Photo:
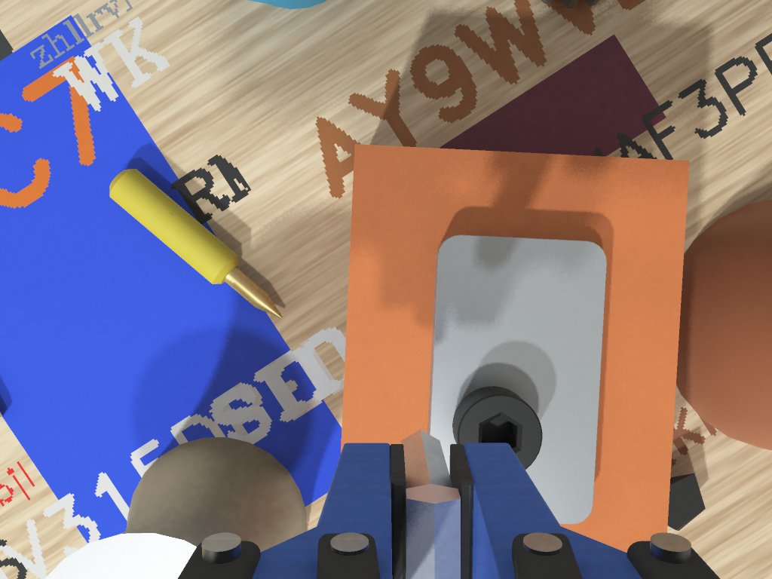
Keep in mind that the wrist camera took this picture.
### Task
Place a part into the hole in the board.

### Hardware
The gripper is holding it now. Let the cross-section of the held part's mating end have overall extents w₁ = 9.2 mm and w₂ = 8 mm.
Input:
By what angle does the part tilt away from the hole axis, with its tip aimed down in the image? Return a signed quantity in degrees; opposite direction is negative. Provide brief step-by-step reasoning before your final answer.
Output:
Tip at (420,450)
30 mm back along its center line: (428,498)
If it were straight, that would be at (431,496)
The difference has a component of 2.1 px down in the image
At about 5.96 px/mm, that's 2.1 / 5.96 = 0.4 mm
Its tail end leans asin(0.4 / 30) = 1° that way, so its tip points up in the image
Final answer: -1
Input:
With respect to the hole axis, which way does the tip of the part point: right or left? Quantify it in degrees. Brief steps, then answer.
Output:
Tip at (420,450)
30 mm back along its center line: (428,498)
If it were straight, that would be at (431,496)
The difference has a component of 3.0 px left
At about 6.01 px/mm, that's 3.0 / 6.01 = 0.5 mm
Its tail end leans asin(0.5 / 30) = 1° that way, so its tip points right
Final answer: right, 1 deg
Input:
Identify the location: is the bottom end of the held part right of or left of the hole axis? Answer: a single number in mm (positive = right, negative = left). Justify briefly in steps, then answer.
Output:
Tip at (420,450), hole at (500,436)
Gap along the axis ≈ 27.3 mm
Pushed straight in, it lands at (413,422)
Its miss has a component of 87.0 px left
Scale that way ≈ 4.08 px/mm
Offset = 87.0 / 4.08 = 21.3 mm
Final answer: -21.3
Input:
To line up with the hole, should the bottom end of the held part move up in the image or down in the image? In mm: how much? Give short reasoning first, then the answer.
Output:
Tip at (420,450), hole at (500,436)
Gap along the axis ≈ 27.3 mm
Pushed straight in, it lands at (413,422)
Its miss has a component of 14.5 px up in the image
Scale that way ≈ 4.06 px/mm
Offset = 14.5 / 4.06 = 3.6 mm
Final answer: down, 3.6 mm
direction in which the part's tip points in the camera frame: [0.00, -0.04, 1.00]
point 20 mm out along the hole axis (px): (515,458)
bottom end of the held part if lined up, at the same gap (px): (522,467)
